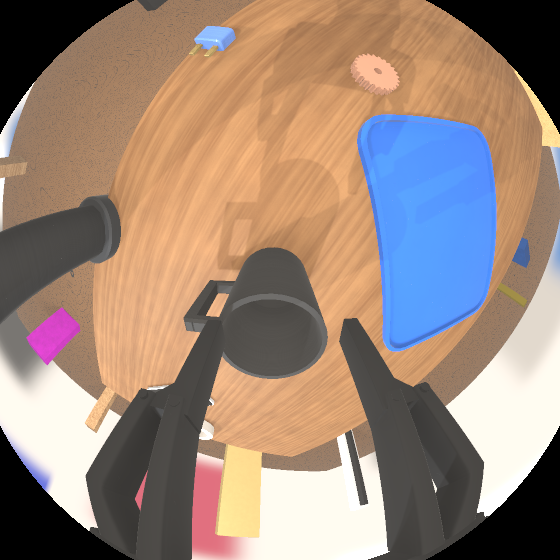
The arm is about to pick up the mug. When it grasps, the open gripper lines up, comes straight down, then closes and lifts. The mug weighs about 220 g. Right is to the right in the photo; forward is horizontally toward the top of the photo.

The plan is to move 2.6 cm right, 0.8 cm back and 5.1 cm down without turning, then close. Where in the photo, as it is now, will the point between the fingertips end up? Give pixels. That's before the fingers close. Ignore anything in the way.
(312, 301)

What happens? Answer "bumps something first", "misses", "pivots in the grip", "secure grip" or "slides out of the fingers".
secure grip

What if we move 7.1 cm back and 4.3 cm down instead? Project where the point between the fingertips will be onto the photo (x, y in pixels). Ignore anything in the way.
(281, 361)

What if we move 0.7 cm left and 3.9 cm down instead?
(272, 300)

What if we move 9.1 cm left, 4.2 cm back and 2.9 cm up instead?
(154, 397)

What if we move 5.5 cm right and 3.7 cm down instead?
(350, 300)

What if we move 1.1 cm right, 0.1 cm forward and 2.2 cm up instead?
(305, 357)

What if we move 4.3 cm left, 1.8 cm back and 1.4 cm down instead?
(221, 338)

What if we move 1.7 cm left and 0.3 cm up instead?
(254, 336)

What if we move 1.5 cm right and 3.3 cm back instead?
(304, 368)
